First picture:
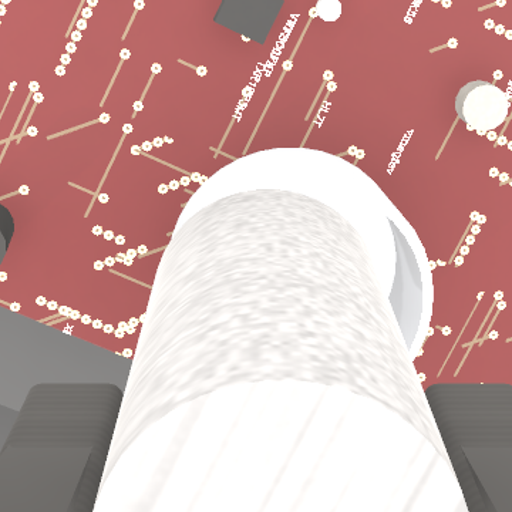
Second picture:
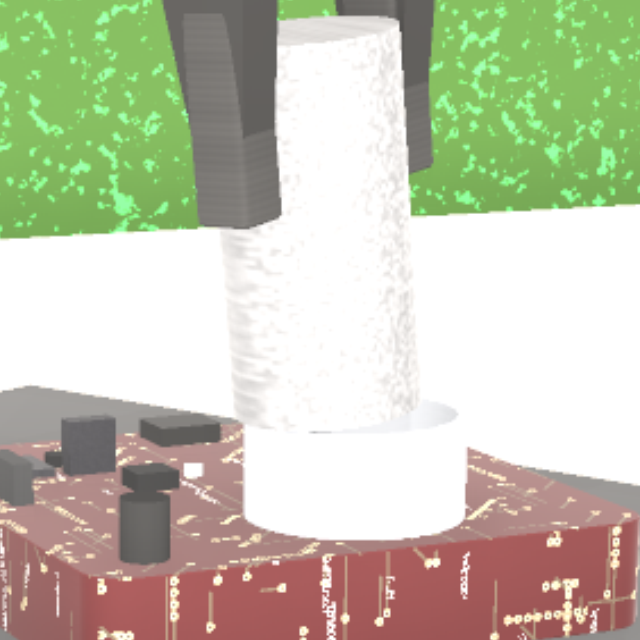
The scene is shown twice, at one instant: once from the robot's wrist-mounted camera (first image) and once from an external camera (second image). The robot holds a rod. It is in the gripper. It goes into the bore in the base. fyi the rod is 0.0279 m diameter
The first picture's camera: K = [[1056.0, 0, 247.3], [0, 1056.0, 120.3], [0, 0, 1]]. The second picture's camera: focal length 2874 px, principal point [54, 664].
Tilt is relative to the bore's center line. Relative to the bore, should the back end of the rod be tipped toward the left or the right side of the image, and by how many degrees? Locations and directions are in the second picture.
Toward the right side, 4.8 degrees

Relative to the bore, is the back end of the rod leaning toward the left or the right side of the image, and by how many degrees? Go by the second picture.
Toward the left side, 4.8 degrees

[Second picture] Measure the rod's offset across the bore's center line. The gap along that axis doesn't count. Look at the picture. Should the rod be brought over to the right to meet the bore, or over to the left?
right

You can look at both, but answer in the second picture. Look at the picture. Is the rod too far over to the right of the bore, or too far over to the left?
left

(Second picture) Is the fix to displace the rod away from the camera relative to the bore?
Yes

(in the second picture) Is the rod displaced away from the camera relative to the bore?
No

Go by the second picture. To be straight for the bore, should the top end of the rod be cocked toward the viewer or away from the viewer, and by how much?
Away from the viewer, 3.7°

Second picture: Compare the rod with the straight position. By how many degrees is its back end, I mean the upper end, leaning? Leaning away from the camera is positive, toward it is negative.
-3.7°

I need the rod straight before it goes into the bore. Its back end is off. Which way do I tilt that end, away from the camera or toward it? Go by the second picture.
Away from the camera.
